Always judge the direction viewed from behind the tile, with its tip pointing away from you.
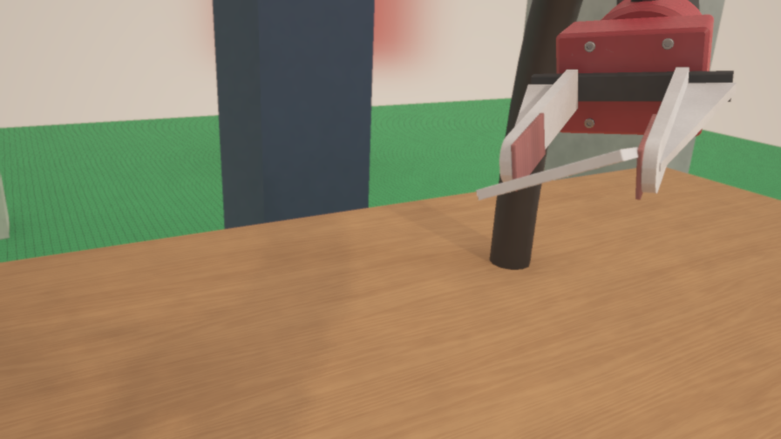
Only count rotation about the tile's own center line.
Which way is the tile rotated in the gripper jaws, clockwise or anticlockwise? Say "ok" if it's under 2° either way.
Clockwise
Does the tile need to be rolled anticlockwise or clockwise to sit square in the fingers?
Anticlockwise
